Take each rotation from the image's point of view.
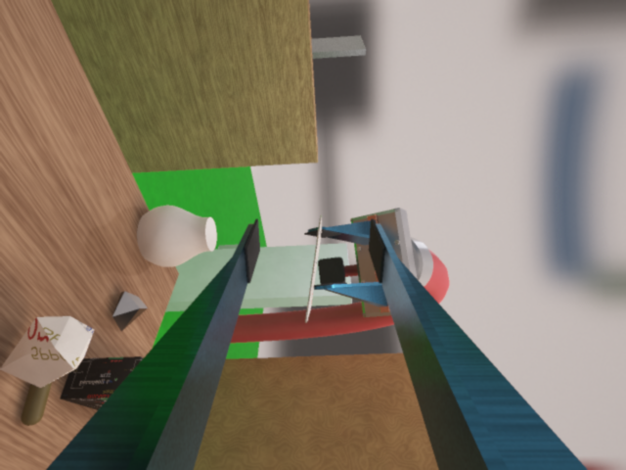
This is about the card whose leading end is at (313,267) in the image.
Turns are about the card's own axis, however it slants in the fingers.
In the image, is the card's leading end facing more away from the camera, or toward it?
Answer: toward
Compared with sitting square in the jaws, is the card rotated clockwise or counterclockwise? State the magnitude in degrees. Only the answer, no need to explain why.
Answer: clockwise, 14°
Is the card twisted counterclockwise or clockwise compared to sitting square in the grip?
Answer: clockwise
